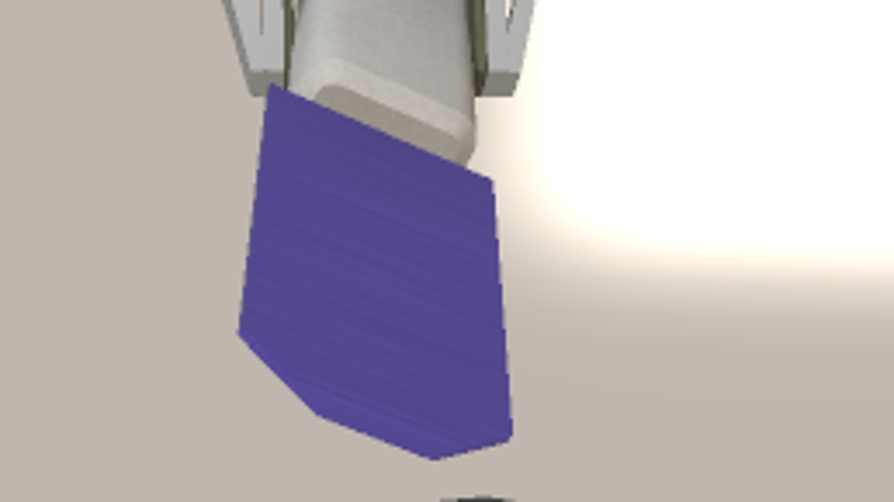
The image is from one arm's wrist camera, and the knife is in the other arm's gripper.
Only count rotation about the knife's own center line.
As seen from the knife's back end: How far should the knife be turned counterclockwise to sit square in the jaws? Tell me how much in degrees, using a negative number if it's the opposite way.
-23
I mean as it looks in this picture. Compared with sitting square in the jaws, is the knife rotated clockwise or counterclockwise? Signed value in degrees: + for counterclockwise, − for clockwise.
-23
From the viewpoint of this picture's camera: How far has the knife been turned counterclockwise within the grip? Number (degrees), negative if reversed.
-23
